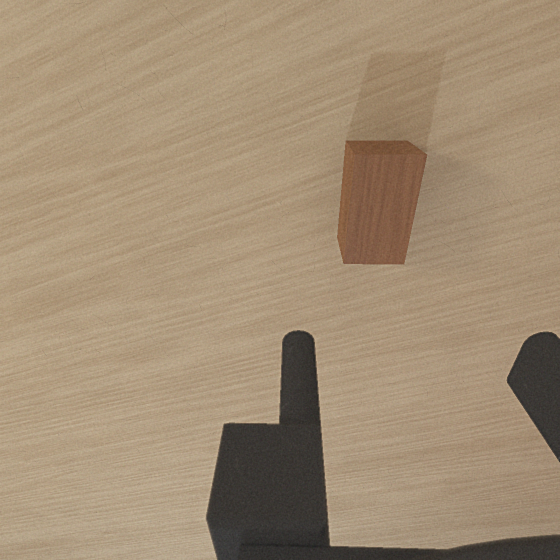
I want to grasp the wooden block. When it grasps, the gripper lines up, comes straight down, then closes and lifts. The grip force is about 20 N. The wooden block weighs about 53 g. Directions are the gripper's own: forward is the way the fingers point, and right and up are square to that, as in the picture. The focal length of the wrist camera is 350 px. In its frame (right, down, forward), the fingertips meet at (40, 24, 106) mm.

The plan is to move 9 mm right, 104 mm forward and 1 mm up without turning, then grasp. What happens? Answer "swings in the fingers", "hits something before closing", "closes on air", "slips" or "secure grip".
closes on air

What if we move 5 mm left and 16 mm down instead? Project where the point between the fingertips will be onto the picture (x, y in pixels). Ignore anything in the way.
(387, 394)

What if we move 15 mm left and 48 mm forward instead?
(344, 277)

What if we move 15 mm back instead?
(429, 400)

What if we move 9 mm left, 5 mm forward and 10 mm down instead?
(377, 370)
